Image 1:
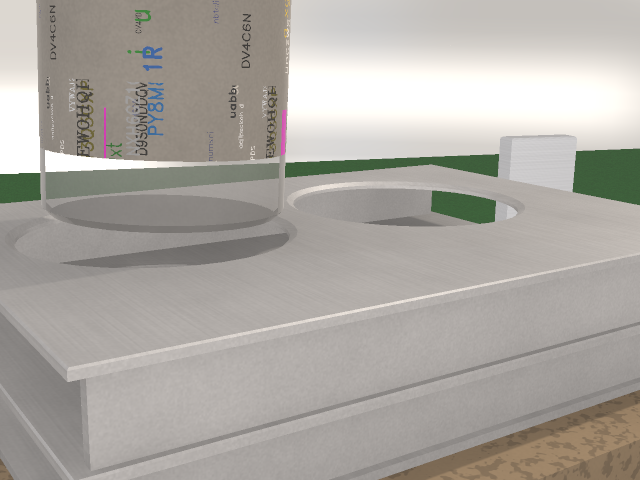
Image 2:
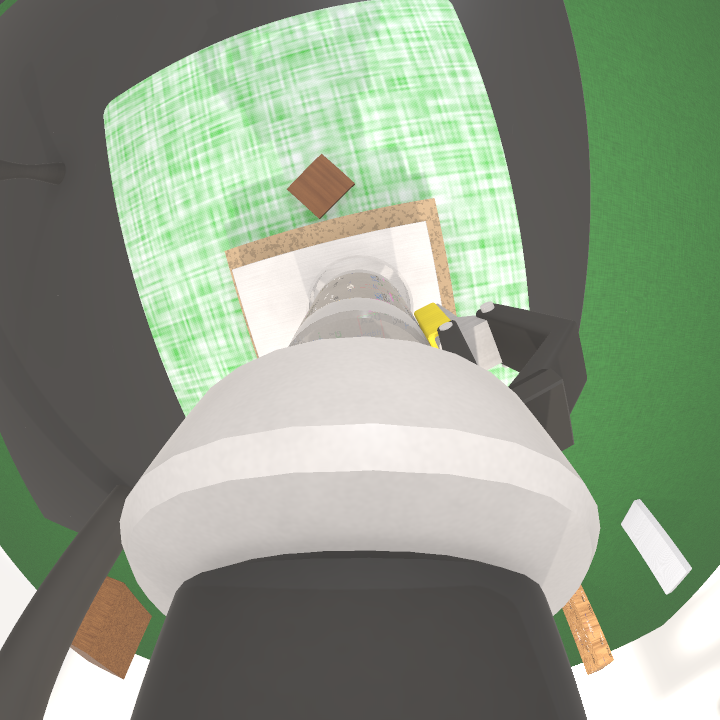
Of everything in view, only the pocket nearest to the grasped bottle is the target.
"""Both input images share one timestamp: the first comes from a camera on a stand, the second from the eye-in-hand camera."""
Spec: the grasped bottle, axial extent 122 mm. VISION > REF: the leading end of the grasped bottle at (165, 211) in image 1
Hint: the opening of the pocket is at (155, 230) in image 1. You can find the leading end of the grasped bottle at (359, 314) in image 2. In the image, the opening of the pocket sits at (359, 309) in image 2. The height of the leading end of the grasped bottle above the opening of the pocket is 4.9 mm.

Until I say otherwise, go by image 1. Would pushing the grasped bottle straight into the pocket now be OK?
Yes. It's lined up and straight, so guide it straight in.

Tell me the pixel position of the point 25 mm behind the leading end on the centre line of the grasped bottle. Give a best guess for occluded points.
(165, 113)

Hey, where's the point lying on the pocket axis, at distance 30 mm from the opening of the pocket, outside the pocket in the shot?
(152, 113)

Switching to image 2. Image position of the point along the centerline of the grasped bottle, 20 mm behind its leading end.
(359, 323)

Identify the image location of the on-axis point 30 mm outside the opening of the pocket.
(358, 319)

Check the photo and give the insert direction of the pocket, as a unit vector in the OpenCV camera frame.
[0.03, -0.35, 0.94]

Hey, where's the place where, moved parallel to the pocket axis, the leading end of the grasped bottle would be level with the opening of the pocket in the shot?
(359, 313)

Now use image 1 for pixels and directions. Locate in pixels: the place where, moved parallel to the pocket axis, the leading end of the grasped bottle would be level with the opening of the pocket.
(165, 229)
